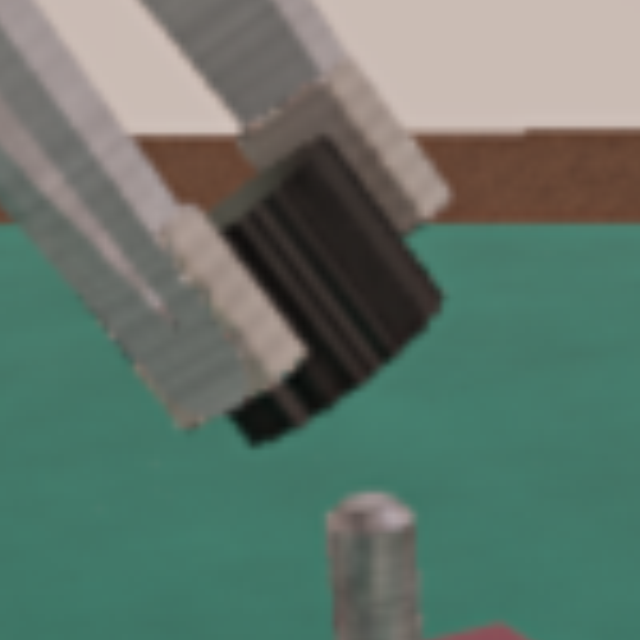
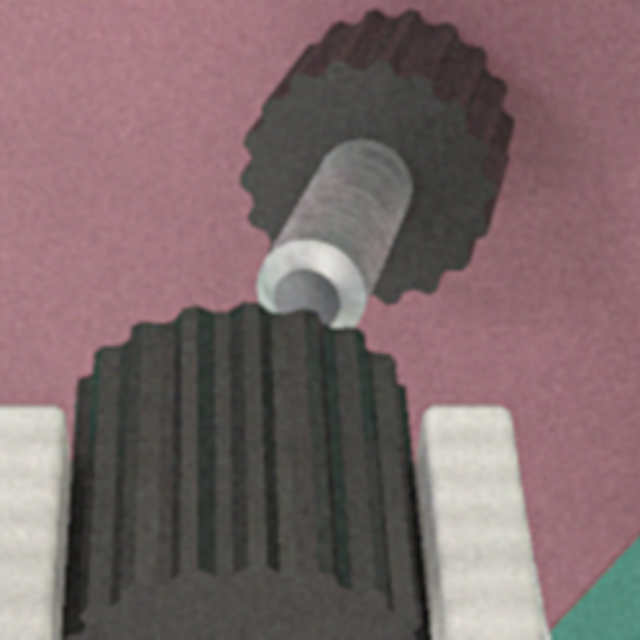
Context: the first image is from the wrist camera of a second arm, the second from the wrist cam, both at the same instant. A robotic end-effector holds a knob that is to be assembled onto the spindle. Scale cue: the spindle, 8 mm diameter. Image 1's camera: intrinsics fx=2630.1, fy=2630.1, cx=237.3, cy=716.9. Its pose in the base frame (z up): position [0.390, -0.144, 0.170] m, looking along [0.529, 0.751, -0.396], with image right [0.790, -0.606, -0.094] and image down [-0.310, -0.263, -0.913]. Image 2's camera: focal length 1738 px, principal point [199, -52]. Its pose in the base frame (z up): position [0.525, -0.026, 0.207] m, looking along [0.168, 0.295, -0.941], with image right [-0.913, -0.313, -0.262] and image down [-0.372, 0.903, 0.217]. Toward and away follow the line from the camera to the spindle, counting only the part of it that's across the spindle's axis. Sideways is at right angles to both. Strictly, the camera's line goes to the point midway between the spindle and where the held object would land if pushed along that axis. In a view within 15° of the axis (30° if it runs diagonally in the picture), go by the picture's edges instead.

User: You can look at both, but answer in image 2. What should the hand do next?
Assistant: Swing the knob's back end 23.9 degrees left and 22.2 degrees to the near side, pivoting on its leading end. Shift the knob 1 mm right and 3 mm to the near side. Then slide it straight on.
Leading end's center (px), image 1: [346, 370]
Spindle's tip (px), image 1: [368, 502]
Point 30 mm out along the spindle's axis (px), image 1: [342, 170]
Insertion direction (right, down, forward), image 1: [0.09, 0.91, 0.40]
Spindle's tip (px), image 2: [306, 300]
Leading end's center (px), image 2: [240, 402]
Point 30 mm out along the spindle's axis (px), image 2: [196, 520]
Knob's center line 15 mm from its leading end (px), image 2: [244, 618]
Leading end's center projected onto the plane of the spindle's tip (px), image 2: [278, 329]
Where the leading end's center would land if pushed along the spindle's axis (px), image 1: [356, 492]
